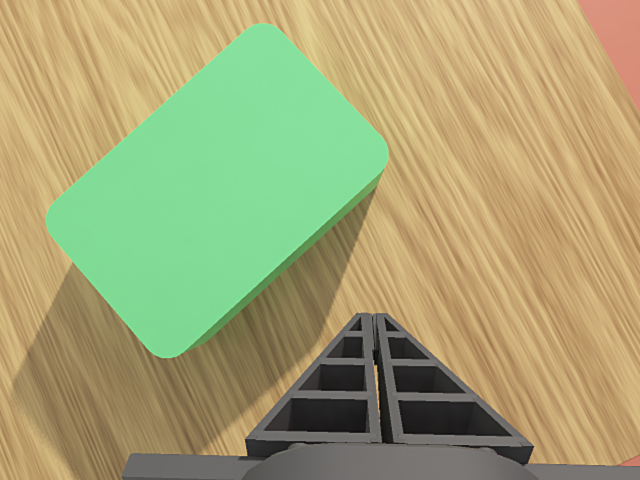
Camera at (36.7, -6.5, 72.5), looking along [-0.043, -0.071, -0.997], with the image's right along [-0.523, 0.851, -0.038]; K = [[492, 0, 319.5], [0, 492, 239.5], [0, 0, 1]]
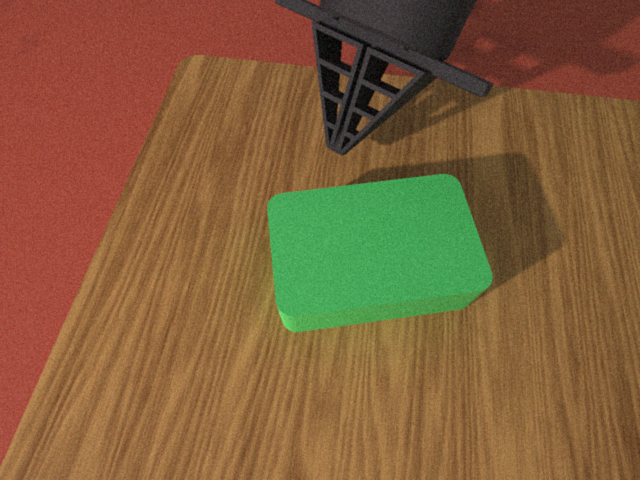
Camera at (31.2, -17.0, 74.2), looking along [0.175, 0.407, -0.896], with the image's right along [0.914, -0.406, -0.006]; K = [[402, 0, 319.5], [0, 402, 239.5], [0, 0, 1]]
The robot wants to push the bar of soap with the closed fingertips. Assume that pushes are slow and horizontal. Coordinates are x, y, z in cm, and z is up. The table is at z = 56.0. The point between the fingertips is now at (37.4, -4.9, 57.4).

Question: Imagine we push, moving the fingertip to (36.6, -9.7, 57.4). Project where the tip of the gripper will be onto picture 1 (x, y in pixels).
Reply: (252, 217)

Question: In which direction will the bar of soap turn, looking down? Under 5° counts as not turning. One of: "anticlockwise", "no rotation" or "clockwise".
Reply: no rotation

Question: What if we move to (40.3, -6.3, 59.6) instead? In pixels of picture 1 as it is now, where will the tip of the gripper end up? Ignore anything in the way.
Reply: (271, 397)
